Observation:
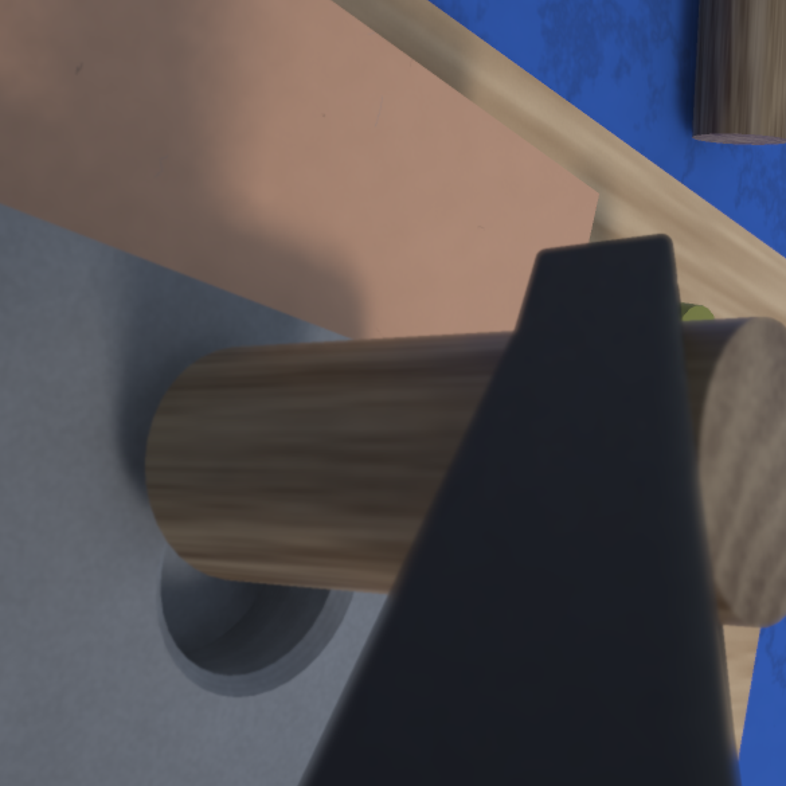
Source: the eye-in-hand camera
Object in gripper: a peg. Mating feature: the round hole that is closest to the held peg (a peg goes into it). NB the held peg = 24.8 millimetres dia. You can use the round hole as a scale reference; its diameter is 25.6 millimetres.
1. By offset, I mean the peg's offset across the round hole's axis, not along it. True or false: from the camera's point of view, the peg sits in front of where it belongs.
True

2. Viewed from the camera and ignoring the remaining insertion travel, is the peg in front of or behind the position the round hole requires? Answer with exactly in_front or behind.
in_front

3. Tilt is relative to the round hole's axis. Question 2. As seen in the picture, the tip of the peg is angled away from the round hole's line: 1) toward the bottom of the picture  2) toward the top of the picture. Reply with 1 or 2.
1

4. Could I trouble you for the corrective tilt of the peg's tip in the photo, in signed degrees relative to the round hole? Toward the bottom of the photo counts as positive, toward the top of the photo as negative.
-6.8°

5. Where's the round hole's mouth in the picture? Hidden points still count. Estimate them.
(268, 567)

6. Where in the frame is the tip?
(245, 462)

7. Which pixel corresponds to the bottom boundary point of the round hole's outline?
(238, 679)

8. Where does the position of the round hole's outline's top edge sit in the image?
(298, 459)

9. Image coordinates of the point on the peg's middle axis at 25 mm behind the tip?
(427, 465)

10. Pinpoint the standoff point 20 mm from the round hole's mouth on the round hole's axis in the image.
(398, 601)

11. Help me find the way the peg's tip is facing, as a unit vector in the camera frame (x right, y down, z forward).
[-0.86, 0.02, 0.51]

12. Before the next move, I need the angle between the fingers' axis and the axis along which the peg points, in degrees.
64.6

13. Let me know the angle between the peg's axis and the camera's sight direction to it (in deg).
41.2

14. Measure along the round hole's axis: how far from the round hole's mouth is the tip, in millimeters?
4.3 mm

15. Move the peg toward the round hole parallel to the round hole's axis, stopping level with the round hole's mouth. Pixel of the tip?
(218, 457)

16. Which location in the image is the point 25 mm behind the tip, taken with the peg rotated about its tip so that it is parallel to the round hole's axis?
(422, 496)

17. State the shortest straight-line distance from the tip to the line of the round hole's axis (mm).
15.3
